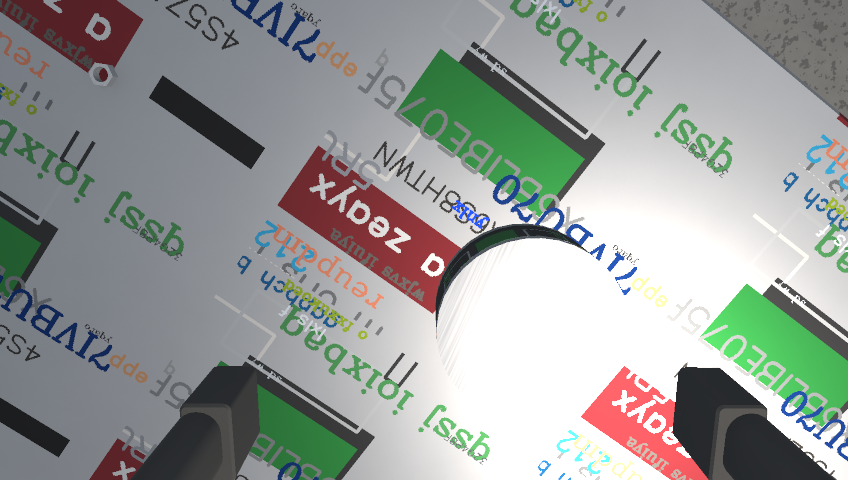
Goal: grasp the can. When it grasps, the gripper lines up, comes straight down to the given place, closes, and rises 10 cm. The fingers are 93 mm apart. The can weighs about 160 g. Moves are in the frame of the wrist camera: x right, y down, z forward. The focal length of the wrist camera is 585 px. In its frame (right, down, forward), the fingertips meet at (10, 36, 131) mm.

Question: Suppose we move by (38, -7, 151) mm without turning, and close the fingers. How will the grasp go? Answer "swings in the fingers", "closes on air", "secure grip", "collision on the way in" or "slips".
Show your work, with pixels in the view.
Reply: Open fingertips: (426, 300) and (619, 300)
Their height above the table: 9 mm
Way in: clear.
The fingers overlap it by 26 mm from their tips.
Width at the pads: 84 mm
Once gripped, the pads press on it head-on.
Weight: about 160 g
Center of mass: (526, 318), 7 mm horizontally from the middle of where it's gripped
The pads can hold that.
Answer: secure grip

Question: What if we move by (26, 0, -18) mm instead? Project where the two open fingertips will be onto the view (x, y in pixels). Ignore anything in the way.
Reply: (364, 426) and (846, 427)
